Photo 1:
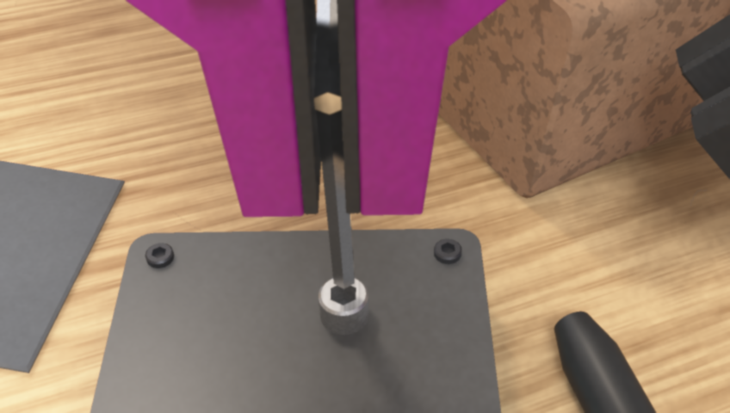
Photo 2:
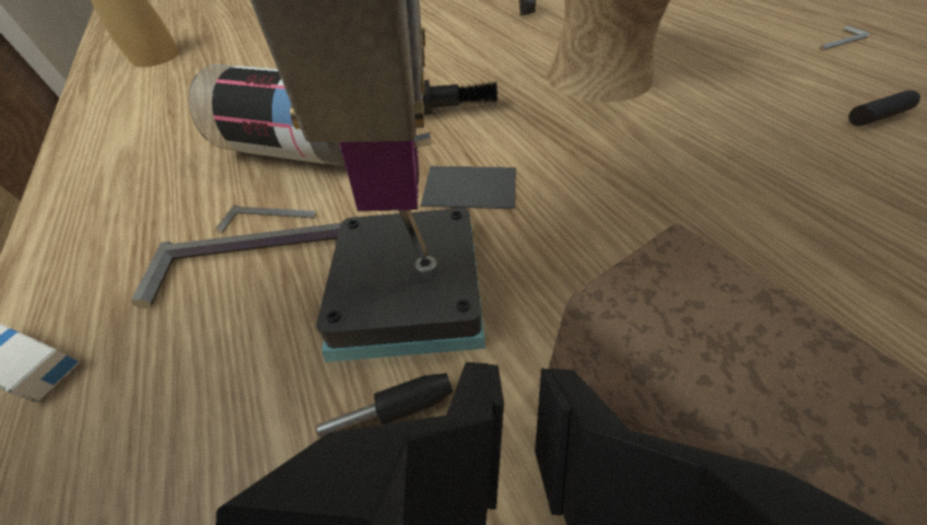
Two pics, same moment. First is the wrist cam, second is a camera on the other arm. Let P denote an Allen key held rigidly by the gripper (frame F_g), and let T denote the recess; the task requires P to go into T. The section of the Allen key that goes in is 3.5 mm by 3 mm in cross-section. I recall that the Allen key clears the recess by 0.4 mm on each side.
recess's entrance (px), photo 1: (343, 293)
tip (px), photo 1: (344, 279)
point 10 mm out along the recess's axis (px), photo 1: (340, 249)
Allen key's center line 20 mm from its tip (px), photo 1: (337, 200)
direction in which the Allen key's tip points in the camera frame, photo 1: [0.02, 0.56, 0.83]
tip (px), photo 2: (424, 256)
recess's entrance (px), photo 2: (425, 262)
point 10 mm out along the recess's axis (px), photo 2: (421, 241)
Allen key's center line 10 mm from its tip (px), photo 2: (414, 234)
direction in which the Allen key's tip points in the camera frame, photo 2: [0.22, 0.67, 0.71]
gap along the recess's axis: 3.5 mm
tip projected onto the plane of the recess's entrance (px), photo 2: (425, 263)
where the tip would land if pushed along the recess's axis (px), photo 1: (345, 293)

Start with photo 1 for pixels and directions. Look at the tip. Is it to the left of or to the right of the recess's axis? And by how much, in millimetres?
0.3 mm right

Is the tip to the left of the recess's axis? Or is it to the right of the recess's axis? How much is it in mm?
0.3 mm right
